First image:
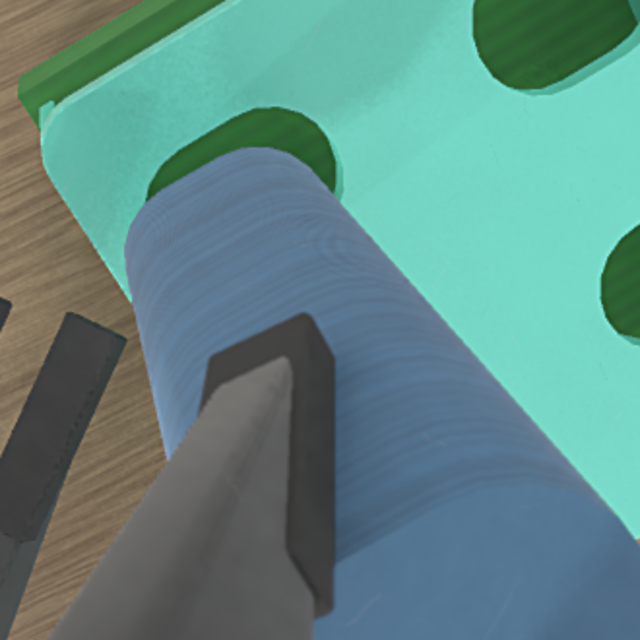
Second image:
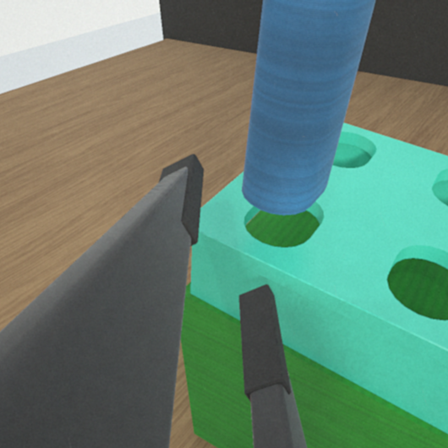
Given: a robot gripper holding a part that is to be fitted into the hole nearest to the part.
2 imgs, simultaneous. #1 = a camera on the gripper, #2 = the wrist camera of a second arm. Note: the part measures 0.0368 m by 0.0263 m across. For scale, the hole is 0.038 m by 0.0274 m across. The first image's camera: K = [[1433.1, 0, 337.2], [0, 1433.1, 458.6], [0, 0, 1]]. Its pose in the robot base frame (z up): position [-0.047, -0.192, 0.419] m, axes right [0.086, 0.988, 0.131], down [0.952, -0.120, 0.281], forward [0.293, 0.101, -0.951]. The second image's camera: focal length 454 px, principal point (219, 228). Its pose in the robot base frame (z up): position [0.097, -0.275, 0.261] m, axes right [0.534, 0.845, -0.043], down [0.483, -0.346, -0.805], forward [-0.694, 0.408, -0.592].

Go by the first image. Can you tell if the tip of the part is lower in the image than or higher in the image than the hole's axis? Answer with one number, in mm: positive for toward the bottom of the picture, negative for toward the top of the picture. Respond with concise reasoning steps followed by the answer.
Tip at (229, 240), hole at (244, 198)
Gap along the axis ≈ 18.8 mm
Pushed straight in, it lands at (216, 215)
Its miss has a component of 15.3 px toward the bottom of the picture
Scale that way ≈ 5.46 px/mm
Offset = 15.3 / 5.46 = 2.8 mm
Final answer: 2.8

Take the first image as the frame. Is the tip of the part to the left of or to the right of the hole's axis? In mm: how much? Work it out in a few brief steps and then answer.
Tip at (229, 240), hole at (244, 198)
Gap along the axis ≈ 18.8 mm
Pushed straight in, it lands at (216, 215)
Its miss has a component of 28.9 px to the left
Scale that way ≈ 5.48 px/mm
Offset = 28.9 / 5.48 = 5.3 mm
Final answer: 5.3 mm left

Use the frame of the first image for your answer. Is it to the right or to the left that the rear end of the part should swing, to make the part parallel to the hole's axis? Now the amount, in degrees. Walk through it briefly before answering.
Tip at (229, 240)
50 mm back along its center line: (273, 328)
If it were straight, that would be at (273, 328)
The difference has a component of 0.0 px to the left
At about 7.17 px/mm, that's 0.0 / 7.17 = 0.0 mm
Its rear end leans asin(0.0 / 50) = 0° that way
Final answer: 0°

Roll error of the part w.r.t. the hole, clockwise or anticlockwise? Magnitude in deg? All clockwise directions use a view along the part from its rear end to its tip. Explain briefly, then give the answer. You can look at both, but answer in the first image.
Across its tip, its midline runs from (136, 293) to (322, 187)
Matched to the hole, that would run from (137, 295) to (321, 185)
So it's rolled about 1° clockwise
Final answer: 1° clockwise

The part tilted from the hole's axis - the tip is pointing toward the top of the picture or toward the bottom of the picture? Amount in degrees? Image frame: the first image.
0°

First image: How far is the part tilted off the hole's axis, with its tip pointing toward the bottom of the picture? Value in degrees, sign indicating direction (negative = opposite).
0
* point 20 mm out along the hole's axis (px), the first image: (260, 224)
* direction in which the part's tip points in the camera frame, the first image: [-0.19, -0.38, 0.90]
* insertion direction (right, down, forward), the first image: [-0.19, -0.38, 0.90]
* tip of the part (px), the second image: (285, 185)
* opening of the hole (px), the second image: (284, 217)
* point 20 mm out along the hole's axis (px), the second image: (292, 175)
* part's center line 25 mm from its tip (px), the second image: (296, 122)
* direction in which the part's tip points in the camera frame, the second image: [-0.06, 0.76, 0.64]
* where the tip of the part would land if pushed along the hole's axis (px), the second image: (277, 224)

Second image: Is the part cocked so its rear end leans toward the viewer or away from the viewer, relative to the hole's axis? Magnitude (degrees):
0°

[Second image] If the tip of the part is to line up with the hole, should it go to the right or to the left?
right
